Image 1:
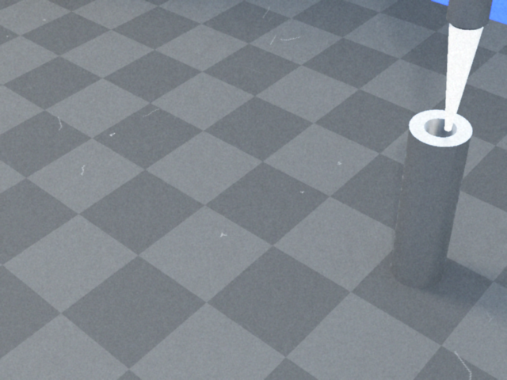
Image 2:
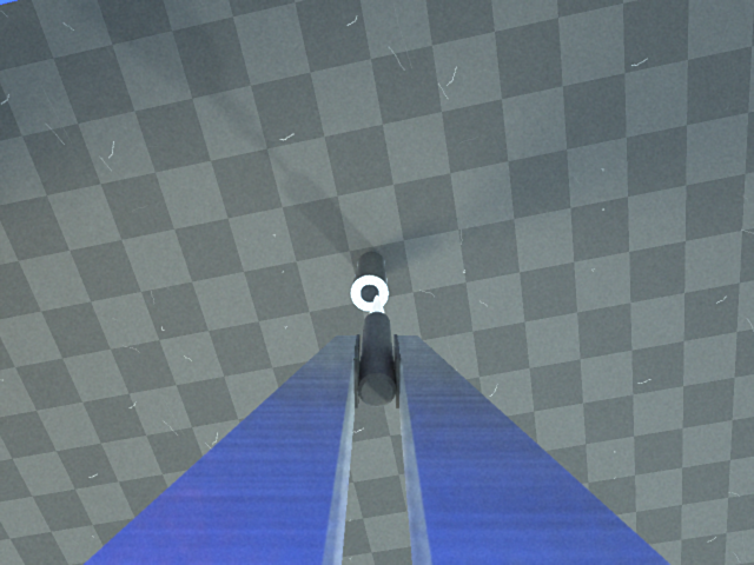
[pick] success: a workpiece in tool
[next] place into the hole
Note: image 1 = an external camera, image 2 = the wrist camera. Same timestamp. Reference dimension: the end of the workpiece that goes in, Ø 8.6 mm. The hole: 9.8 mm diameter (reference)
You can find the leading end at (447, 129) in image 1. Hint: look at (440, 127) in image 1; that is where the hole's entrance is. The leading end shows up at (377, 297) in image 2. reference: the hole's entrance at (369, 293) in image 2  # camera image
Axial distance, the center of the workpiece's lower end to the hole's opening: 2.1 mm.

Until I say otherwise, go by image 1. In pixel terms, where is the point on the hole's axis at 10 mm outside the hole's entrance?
(445, 99)
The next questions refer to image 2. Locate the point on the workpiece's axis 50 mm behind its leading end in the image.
(377, 339)
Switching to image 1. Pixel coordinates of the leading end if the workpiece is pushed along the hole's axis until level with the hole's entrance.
(446, 135)
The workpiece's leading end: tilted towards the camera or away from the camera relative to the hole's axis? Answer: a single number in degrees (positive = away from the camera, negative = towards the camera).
0.0
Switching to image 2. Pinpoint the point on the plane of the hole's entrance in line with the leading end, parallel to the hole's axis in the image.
(377, 296)
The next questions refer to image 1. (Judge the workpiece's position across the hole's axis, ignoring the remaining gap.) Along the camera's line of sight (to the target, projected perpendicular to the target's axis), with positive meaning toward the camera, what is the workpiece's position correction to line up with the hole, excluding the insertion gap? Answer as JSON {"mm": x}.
{"mm": -3.2}
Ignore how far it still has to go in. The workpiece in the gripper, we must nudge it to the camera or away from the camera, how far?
Away from the camera, 3.2 mm.
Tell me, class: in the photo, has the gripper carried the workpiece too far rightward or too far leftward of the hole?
It has carried it too far rightward.
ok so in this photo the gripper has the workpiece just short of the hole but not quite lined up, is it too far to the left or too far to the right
too far to the right
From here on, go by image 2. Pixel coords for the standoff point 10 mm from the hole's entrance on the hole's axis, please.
(369, 299)
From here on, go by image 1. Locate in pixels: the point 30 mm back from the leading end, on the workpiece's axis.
(464, 36)
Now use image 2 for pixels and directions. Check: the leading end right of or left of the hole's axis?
right
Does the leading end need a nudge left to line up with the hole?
yes
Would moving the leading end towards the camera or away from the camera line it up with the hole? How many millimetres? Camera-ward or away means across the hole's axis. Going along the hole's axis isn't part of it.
towards, 1.2 mm
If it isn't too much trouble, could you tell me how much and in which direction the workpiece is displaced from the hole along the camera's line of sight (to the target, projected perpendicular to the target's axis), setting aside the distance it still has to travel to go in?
1.2 mm away from the camera
